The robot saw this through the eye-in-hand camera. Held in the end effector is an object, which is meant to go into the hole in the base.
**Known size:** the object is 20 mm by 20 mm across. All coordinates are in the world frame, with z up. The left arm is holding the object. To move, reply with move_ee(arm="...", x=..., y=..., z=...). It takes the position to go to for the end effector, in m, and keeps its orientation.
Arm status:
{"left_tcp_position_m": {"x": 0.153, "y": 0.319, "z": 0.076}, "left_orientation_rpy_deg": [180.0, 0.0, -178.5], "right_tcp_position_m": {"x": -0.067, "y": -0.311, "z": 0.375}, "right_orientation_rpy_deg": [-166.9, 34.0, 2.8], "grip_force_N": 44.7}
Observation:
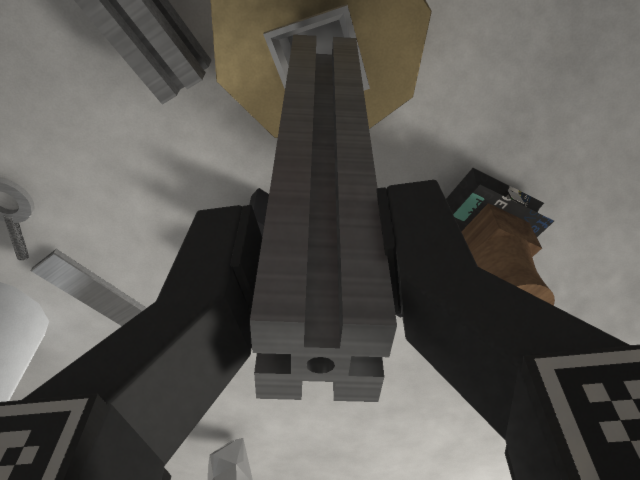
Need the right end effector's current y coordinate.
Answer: -0.311 m
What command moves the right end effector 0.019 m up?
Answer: move_ee(arm="right", x=-0.067, y=-0.311, z=0.394)
